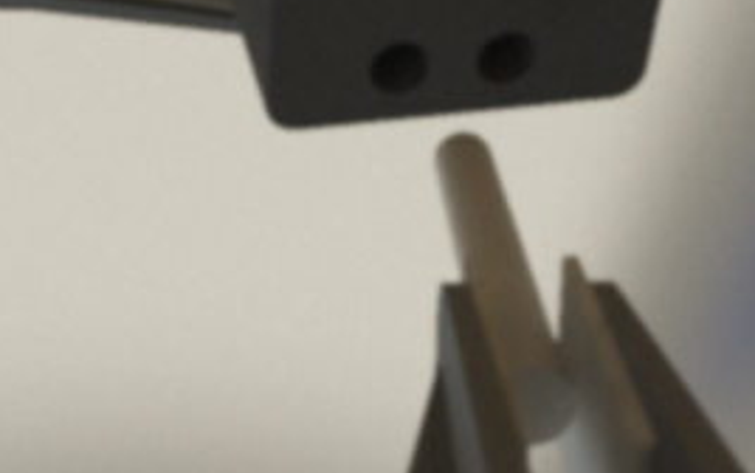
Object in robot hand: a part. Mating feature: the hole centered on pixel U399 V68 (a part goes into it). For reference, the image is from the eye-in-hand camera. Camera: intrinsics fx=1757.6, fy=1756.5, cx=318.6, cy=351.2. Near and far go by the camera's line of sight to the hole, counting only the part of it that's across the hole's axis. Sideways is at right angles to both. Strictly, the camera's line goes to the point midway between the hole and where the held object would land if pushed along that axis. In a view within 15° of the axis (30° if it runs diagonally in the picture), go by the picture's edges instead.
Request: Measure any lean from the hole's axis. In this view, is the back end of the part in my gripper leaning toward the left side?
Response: Yes
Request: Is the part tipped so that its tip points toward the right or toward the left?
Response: Its tip points toward the right.
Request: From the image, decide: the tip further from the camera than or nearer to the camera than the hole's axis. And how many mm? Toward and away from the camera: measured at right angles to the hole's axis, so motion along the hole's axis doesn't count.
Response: 7.5 mm further
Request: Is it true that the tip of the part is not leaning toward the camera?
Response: Yes
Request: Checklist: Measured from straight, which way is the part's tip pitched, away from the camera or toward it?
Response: The tip is pitched 25° away from the camera.
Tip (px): (462, 160)
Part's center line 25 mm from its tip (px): (483, 233)
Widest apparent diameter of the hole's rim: 64 px
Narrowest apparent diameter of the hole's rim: 50 px
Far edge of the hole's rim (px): (409, 91)
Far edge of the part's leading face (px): (473, 186)
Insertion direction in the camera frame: [-0.21, -0.69, 0.69]
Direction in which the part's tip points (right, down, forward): [-0.01, -0.39, 0.92]
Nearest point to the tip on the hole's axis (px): (422, 122)
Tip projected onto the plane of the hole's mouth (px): (439, 106)
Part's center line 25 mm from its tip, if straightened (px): (527, 310)
